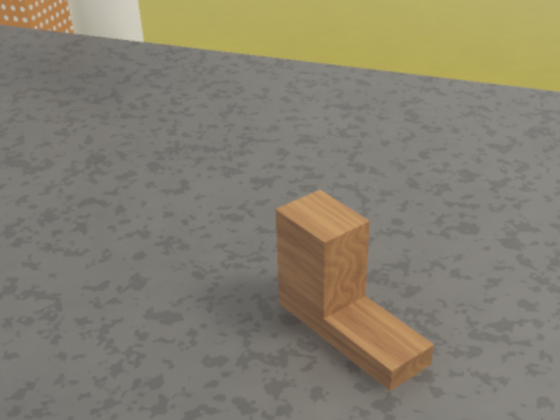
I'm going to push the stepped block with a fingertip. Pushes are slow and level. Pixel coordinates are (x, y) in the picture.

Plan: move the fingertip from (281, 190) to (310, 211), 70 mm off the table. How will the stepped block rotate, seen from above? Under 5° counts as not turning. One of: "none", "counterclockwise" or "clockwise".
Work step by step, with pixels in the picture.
In the picture, it goes mostly right.
The center of mass is at (334, 281). Projected to the push's height, it's at (335, 230).
The push's line passes through the center of mass.
Pushing right, through the center of mass, slides it with almost no turn.
Answer: none
